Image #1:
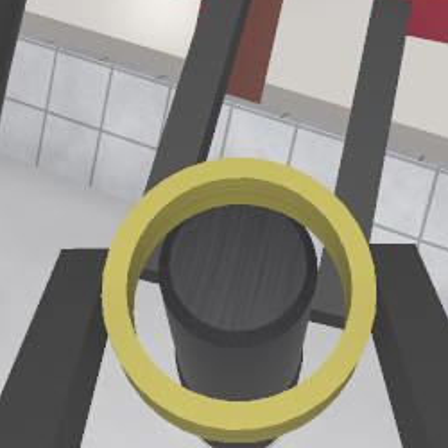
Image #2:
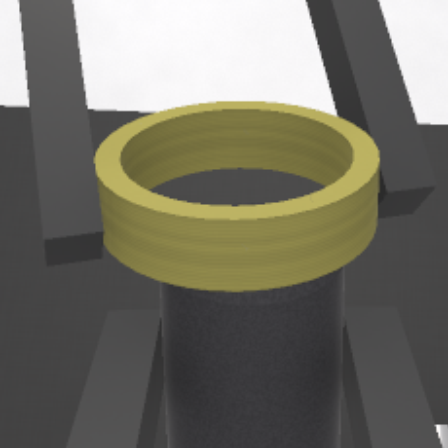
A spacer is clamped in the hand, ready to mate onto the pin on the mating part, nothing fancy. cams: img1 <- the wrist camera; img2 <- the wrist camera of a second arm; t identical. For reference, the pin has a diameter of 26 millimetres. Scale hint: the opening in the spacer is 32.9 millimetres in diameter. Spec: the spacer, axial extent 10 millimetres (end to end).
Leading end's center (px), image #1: [239, 302]
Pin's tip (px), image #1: [238, 261]
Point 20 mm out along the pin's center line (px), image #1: [237, 211]
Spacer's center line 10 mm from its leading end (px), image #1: [239, 281]
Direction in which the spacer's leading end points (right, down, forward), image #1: [-0.01, 0.57, 0.82]
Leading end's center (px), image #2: [238, 216]
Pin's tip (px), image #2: [251, 239]
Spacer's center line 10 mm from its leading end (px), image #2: [237, 153]
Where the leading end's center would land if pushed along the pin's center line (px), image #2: [238, 217]
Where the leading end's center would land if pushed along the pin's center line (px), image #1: [239, 303]
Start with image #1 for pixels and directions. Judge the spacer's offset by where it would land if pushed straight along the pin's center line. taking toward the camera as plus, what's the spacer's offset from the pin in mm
+6.7 mm
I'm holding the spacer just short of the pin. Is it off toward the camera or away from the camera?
It's off toward the camera.
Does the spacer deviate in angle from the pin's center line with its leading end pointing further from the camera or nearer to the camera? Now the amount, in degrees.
0°
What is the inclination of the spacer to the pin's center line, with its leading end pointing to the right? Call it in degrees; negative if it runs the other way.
0
